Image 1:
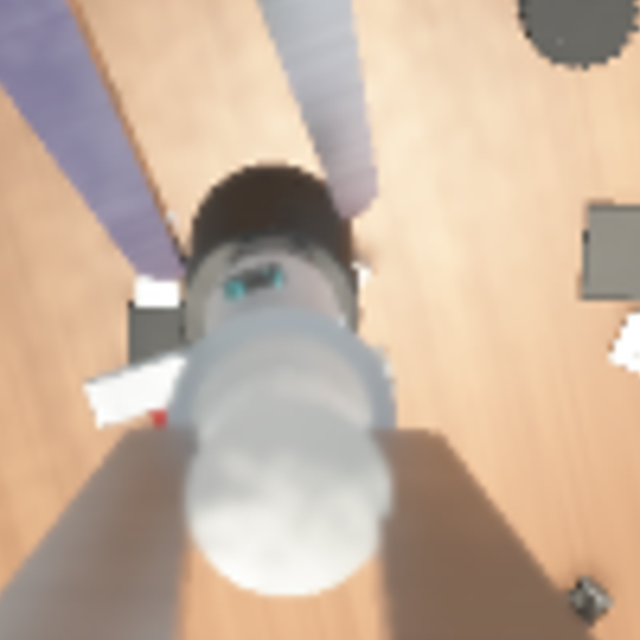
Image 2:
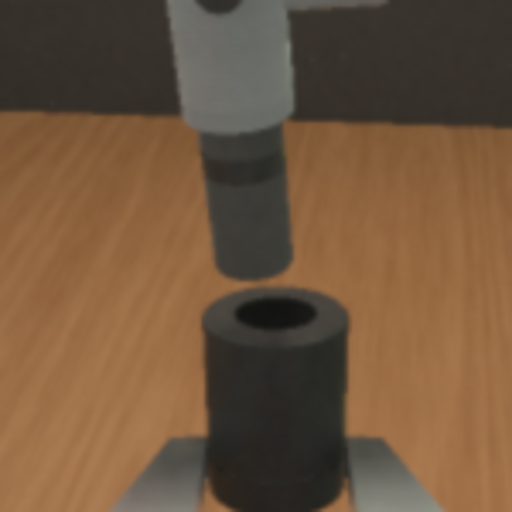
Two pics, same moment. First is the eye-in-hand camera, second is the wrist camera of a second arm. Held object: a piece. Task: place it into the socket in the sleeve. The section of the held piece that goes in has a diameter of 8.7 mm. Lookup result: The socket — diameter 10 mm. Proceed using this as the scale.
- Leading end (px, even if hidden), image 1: (269, 282)
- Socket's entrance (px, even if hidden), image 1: (269, 316)
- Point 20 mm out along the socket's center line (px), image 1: (267, 392)
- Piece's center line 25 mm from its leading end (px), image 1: (274, 336)
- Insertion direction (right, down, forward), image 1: [0.01, -0.39, 0.92]
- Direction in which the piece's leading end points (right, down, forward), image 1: [-0.01, -0.25, 0.97]
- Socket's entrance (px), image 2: (275, 313)
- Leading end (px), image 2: (254, 262)
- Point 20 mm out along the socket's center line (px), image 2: (274, 145)
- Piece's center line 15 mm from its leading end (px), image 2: (240, 133)
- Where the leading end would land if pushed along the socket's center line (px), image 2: (255, 334)
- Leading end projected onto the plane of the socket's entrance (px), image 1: (270, 253)
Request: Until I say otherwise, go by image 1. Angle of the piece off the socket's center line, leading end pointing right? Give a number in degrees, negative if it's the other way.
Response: -1.1
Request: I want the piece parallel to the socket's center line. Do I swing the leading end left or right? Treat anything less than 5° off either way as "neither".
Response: neither
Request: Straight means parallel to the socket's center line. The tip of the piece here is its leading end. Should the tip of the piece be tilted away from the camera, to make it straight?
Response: No
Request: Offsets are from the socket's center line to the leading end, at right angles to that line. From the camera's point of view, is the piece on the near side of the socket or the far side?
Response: The near side.
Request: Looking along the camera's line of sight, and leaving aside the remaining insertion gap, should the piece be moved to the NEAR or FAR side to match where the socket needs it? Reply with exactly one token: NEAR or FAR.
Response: FAR
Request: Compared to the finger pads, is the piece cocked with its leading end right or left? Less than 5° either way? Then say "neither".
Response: neither
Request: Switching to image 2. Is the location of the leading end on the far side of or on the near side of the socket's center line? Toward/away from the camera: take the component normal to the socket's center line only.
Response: Near side
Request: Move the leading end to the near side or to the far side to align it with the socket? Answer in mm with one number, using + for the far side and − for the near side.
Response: 6
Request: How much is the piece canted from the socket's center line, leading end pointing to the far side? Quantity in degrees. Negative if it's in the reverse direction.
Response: 7.5
